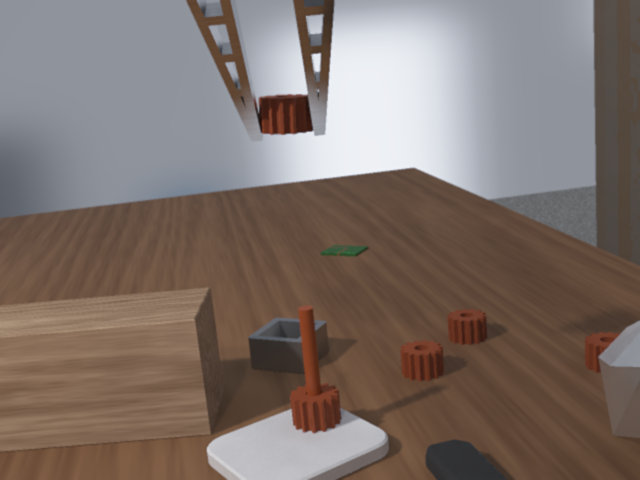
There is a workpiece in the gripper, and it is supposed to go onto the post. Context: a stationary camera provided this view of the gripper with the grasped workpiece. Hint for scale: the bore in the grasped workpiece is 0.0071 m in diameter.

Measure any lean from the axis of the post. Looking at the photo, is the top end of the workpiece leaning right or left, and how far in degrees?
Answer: Right, 3°
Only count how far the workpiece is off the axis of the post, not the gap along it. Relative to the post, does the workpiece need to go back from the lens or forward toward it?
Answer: Back from the lens, 2.7 mm.
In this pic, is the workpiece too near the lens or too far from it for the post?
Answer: Too near
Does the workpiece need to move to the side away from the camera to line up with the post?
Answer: Yes
